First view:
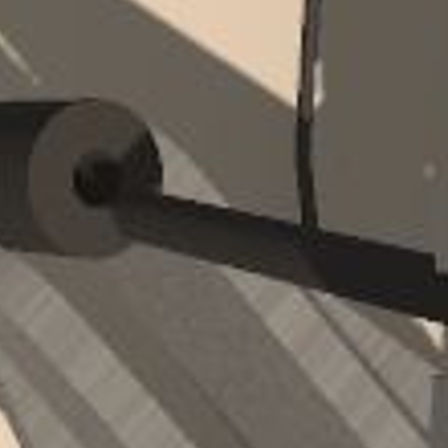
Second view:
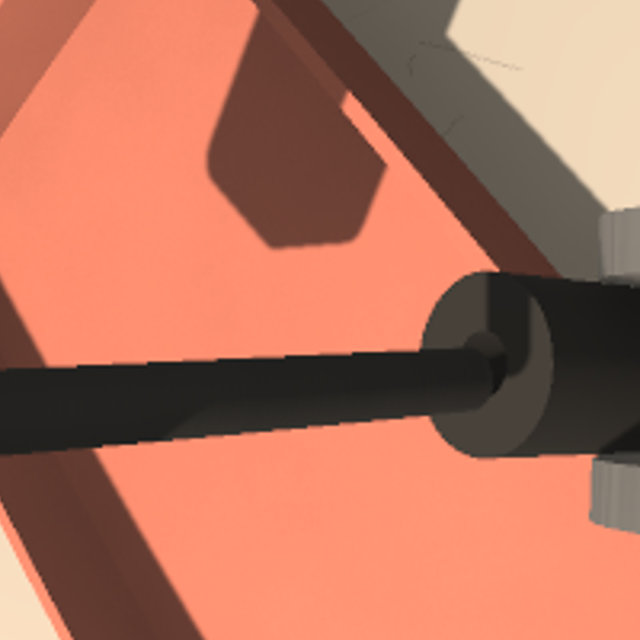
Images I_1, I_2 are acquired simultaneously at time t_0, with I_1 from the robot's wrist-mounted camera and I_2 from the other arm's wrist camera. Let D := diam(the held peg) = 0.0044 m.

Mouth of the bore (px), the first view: (97, 179)
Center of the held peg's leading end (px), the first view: (136, 215)
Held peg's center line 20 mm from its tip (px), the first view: (291, 252)
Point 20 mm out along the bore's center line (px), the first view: (245, 186)
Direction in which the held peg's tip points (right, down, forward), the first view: [-0.61, -0.19, 0.77]
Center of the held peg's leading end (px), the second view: (468, 379)
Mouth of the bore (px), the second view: (482, 364)
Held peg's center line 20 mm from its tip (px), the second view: (237, 396)
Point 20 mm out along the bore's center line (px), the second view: (253, 356)
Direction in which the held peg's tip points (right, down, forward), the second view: [0.69, -0.02, 0.72]
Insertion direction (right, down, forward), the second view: [0.74, 0.04, 0.67]
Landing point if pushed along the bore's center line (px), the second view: (511, 380)
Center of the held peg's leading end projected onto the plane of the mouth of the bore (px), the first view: (108, 212)

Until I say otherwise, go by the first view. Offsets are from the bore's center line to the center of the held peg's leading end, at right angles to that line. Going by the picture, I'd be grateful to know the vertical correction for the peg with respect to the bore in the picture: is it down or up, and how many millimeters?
Up, 3 mm

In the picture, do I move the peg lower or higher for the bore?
Move it higher in the picture.

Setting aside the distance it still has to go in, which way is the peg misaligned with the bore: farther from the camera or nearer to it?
Farther

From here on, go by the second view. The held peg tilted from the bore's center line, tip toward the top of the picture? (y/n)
Yes

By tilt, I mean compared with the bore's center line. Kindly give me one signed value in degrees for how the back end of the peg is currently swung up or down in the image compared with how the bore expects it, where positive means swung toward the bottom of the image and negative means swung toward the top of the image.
+4°
